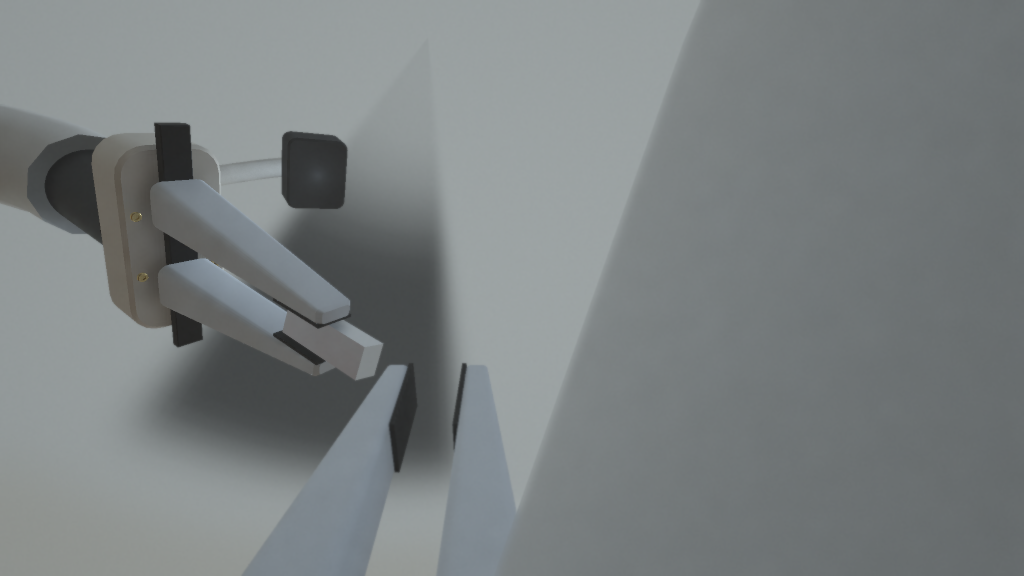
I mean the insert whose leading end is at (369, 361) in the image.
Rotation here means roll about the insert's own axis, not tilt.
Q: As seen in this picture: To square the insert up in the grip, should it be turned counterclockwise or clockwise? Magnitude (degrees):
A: counterclockwise, 13 deg

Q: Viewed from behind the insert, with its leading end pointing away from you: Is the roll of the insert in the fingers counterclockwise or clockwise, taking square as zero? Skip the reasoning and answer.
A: counterclockwise

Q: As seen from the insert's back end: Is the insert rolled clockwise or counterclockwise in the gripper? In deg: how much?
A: counterclockwise, 13 deg

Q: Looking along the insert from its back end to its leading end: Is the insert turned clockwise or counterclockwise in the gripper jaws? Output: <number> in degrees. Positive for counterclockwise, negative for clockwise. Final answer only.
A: 13
